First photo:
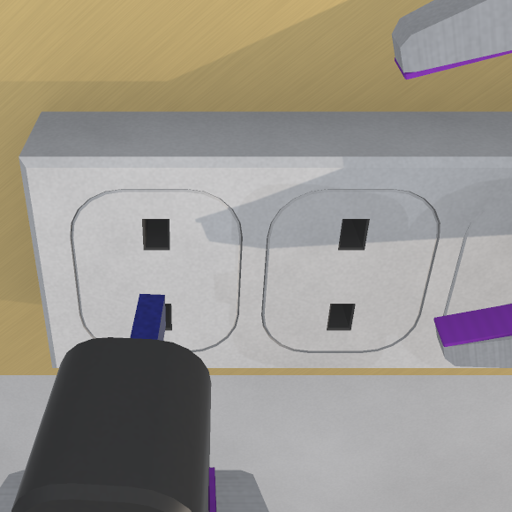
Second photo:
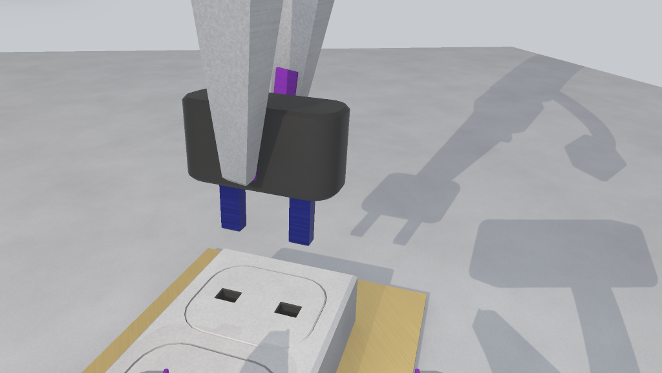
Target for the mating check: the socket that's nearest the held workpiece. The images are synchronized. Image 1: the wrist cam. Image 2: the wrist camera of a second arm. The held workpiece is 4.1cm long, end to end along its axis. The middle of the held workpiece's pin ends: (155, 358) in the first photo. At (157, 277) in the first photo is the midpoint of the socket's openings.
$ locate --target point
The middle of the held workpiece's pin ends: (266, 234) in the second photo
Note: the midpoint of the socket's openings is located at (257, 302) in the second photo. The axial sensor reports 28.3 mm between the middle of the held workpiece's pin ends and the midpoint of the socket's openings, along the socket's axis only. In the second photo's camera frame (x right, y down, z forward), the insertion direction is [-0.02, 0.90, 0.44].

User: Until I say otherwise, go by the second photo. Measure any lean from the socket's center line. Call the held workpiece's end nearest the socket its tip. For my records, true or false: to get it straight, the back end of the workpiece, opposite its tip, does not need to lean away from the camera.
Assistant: True

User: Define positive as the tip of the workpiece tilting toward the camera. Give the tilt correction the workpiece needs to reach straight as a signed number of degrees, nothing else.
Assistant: -2.9

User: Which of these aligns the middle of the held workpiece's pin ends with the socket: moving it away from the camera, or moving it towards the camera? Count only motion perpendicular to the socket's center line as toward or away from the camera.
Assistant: Away

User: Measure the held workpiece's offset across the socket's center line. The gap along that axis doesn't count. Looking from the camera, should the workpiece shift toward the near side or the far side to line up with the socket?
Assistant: Far side

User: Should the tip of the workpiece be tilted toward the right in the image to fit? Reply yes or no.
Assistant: yes

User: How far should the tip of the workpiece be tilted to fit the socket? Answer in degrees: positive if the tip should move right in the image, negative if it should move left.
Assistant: +2.4°
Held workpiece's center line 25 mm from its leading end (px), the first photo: (133, 491)
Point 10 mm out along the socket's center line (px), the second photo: (255, 278)
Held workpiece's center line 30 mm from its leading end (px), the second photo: (266, 138)
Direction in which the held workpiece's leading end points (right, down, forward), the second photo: [-0.05, 0.92, 0.38]
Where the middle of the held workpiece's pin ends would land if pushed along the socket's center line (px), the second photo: (271, 308)
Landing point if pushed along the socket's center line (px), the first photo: (162, 257)

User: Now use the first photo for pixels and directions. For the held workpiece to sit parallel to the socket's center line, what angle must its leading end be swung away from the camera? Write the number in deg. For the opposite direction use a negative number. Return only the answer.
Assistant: -0.5

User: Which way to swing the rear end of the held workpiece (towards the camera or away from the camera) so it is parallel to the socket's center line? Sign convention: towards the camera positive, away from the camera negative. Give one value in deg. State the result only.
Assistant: -0.5
